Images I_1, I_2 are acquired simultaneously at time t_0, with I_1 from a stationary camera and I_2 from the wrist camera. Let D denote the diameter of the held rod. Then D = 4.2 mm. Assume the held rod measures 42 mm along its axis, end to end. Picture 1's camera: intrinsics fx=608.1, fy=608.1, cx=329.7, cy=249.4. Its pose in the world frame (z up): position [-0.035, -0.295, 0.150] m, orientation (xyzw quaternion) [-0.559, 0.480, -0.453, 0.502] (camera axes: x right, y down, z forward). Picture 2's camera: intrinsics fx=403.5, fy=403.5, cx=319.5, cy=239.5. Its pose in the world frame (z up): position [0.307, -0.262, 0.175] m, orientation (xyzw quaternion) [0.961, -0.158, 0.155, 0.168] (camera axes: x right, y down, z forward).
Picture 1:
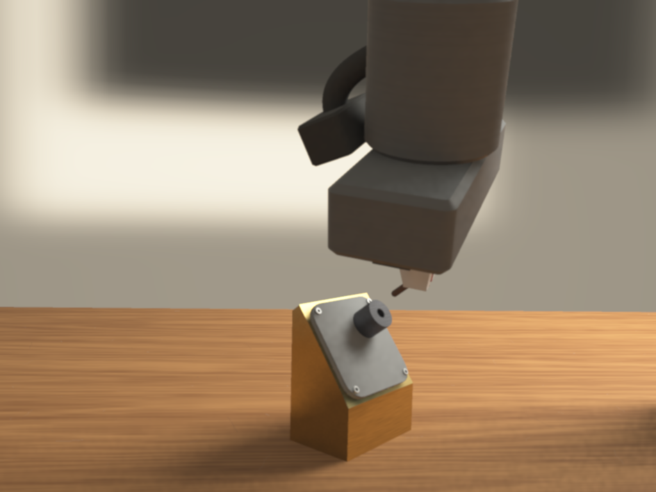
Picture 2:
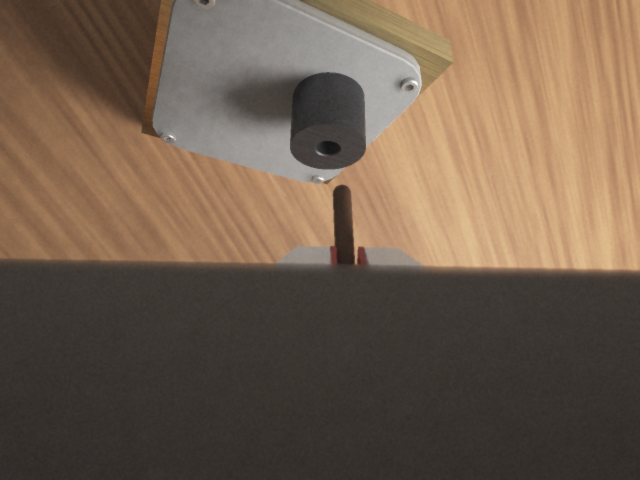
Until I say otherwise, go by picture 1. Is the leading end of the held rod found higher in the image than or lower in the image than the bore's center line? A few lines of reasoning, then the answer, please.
Tip at (392, 295), bore at (380, 313)
Gap along the axis ≈ 13.2 mm
Pushed straight in, it lands at (377, 305)
Its miss has a component of 8.1 px up in the image
Scale that way ≈ 1.61 px/mm
Offset = 8.1 / 1.61 = 5.0 mm
So: higher
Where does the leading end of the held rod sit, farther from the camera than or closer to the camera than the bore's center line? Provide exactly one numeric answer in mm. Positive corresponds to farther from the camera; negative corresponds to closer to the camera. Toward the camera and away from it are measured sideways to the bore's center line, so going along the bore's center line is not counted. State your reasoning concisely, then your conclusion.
Picture 1: tip at (392, 295), bore at (380, 313)
Picture 2: tip at (341, 185), bore at (327, 148)
Let g be the gap along the axis, d the offset away from picture 1's camera, and s the offset downward in picture 1
s ≈ -5.0 mm
In picture 1 it looks 12.0 mm out along the axis: 0.82 g + 0.57 d = 12.0
In picture 2 it looks 3.3 mm across the axis (right is positive): 0.97 d - 0.24 s = 3.3
Solving: g = 13.1 mm, d = 2.2 mm
So: 2.2
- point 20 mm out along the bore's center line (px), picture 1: (403, 297)
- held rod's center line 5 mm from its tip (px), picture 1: (398, 291)
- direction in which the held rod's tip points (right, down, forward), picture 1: [-0.66, 0.53, 0.54]
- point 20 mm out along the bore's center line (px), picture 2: (326, 220)
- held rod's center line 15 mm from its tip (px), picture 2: (344, 247)
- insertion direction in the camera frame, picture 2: [0.02, -0.92, 0.39]
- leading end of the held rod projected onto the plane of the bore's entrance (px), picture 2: (341, 138)
